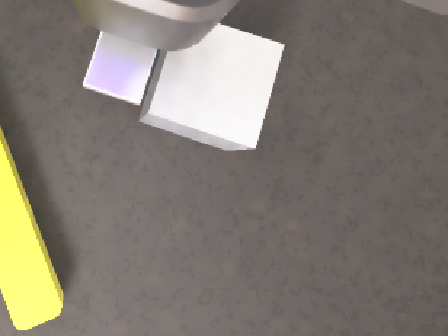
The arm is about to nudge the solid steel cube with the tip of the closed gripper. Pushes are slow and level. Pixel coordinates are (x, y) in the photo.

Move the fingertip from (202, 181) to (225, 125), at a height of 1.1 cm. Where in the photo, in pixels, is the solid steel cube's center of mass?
(205, 85)

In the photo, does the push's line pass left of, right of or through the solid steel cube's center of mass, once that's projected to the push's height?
Right of it

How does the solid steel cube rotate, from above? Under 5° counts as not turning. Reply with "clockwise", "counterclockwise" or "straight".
counterclockwise
